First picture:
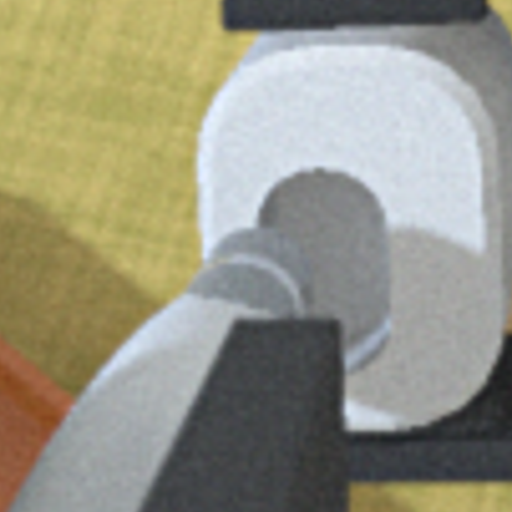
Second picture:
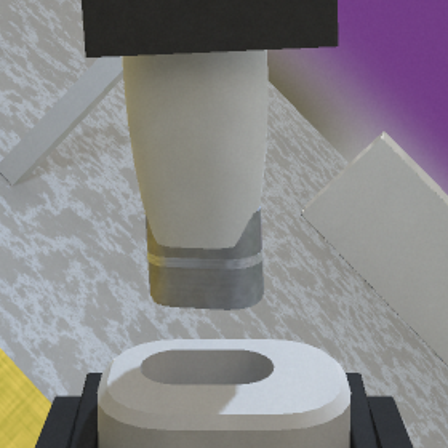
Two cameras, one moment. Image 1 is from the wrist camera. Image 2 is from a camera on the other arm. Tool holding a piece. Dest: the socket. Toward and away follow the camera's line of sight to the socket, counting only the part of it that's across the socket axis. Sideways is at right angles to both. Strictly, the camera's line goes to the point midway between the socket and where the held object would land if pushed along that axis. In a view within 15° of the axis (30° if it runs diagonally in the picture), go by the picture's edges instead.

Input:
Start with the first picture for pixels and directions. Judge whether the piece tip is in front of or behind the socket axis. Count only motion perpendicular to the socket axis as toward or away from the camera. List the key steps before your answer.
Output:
The first picture: tip at (251, 317), socket at (323, 274)
The second picture: tip at (206, 297), socket at (207, 366)
Let g be the gap along the axis, d the offset away from the first picture's camera, and s the offset to the right in the first picture
s ≈ -2.8 mm
In the first picture it looks 3.8 mm out along the axis: 0.42 g + 0.91 d + 0.02 s = 3.8
In the second picture it looks 6.9 mm out along the axis: 0.9 g + 0.2 d - 0.38 s = 6.9
Solving: g = 6.2 mm, d = 1.4 mm
So: Behind
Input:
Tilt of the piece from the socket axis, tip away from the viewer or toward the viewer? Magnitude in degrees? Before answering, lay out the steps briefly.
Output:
If it were straight, the piece would be seen about 26° from end-on
It's seen about 29° from end-on
Its back end leans 29 - 26 = 3° away from the viewer, so its tip points toward the viewer
So: 3° toward
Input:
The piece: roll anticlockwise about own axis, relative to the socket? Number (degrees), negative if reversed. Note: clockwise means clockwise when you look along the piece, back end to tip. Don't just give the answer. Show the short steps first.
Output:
Across its tip, its midline runs from (199, 305) to (303, 329)
Matched to the socket, that would run from (198, 318) to (304, 317)
So it's rolled about 15° clockwise
So: -15
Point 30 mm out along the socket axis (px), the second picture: (206, 76)
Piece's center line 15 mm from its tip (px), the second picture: (199, 157)
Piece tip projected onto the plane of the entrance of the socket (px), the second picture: (207, 353)
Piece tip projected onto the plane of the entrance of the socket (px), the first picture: (272, 276)
